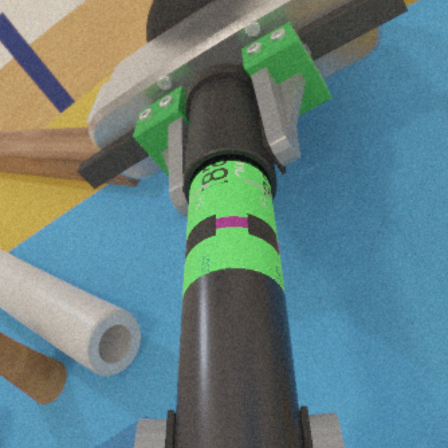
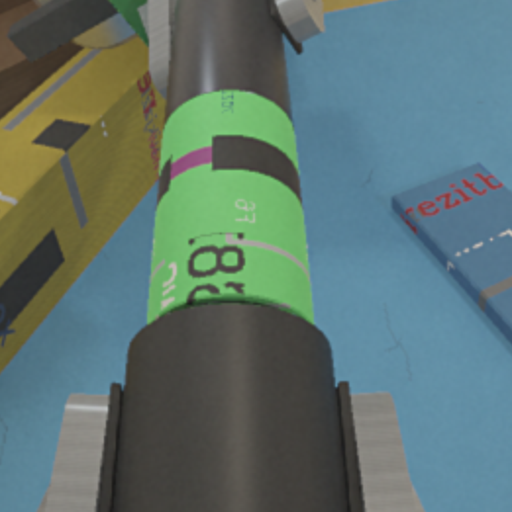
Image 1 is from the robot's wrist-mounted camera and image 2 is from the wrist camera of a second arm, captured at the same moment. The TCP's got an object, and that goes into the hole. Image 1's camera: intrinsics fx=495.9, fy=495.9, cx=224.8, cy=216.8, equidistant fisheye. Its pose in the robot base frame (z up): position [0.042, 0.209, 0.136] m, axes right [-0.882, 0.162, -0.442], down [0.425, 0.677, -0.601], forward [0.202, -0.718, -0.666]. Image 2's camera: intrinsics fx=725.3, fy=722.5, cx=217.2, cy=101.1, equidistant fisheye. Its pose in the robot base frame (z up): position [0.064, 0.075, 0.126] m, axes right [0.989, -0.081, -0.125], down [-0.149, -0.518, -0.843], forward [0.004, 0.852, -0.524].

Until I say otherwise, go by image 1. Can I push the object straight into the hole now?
Yes. It's lined up and straight, so push it straight in.
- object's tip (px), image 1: (230, 194)
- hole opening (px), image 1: (230, 188)
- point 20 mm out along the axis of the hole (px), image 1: (232, 248)
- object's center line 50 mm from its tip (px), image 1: (236, 389)
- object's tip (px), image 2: (230, 344)
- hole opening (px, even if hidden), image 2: (229, 357)
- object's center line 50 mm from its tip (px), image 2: (227, 65)
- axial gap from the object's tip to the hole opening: 1.8 mm
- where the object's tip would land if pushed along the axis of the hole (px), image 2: (230, 358)
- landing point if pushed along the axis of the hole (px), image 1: (230, 189)
